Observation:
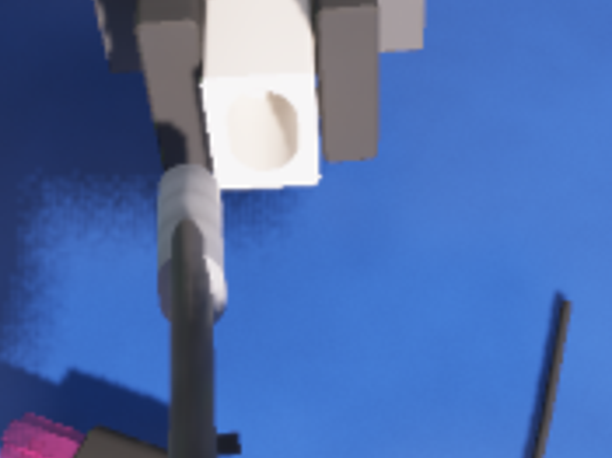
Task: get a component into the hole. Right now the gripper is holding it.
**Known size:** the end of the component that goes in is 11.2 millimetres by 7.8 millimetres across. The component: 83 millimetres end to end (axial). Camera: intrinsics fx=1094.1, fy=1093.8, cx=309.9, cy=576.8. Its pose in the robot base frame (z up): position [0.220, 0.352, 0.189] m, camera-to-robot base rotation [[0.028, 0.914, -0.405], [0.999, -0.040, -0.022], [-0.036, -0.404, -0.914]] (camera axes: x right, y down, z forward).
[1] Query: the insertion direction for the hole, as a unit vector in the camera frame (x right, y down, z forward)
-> [-0.02, -0.88, 0.48]

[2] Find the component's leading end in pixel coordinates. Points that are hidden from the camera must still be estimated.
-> (190, 201)

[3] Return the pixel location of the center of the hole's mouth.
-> (263, 134)

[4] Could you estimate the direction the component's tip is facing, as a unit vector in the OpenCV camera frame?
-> [-0.07, -0.80, 0.60]

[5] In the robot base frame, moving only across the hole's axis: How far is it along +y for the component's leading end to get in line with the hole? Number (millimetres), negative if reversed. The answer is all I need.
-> 9.4

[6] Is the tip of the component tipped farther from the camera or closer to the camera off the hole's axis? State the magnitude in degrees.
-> farther, 8 deg

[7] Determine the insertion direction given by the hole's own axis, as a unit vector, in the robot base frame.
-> [-1.00, 0.00, -0.08]

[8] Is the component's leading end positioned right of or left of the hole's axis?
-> left

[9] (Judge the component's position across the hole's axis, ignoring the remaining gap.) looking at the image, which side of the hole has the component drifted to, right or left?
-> left

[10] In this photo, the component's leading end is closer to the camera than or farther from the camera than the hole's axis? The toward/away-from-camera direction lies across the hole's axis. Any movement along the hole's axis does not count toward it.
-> farther

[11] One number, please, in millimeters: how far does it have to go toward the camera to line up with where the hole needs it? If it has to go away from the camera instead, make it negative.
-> +1.7 mm

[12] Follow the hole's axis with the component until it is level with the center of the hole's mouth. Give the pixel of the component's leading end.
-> (192, 141)

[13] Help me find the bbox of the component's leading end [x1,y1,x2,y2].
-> [160, 164, 220, 236]

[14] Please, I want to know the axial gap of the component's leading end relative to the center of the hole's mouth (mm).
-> 11.1 mm

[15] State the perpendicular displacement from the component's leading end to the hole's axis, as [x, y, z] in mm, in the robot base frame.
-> [-0.1, 9.4, 0.6]

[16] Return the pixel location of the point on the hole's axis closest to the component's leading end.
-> (263, 194)
